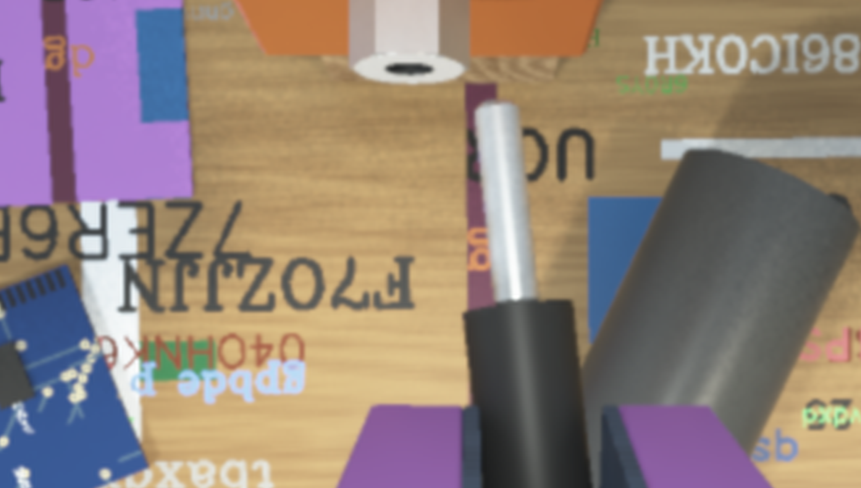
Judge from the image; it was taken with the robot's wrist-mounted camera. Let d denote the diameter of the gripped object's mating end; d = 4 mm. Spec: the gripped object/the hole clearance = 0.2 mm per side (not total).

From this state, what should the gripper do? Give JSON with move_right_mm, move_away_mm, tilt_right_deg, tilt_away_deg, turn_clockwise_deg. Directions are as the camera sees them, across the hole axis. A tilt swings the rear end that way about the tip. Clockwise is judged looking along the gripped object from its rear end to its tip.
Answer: {"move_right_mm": -7.7, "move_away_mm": 0.7, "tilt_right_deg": -6, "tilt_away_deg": 0, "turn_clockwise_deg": 0}
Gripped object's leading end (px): [496, 103]
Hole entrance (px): [409, 68]
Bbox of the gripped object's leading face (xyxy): [480, 98, 511, 107]
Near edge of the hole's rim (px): [408, 61]
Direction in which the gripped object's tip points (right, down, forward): [-0.11, -0.99, -0.03]
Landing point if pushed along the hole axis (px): [496, 67]
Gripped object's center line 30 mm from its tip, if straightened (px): [494, 444]
